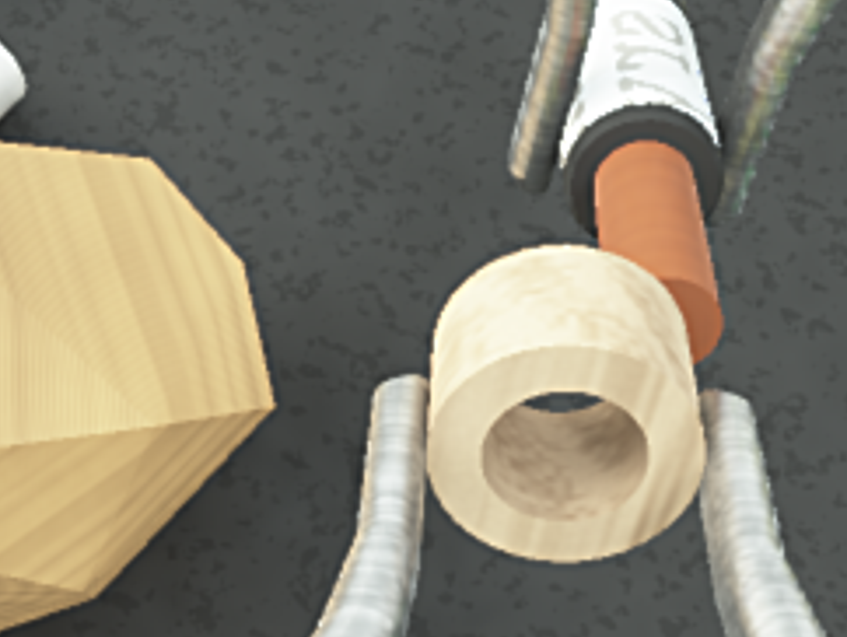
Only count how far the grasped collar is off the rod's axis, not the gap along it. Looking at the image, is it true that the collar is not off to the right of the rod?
Yes

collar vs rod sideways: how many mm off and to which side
8.4 mm, left

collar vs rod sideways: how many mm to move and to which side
8.4 mm, right

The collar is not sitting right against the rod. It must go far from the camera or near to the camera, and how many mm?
Near to the camera, by 1.4 mm.

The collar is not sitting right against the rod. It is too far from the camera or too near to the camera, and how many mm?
Too far from the camera, by 1.4 mm.
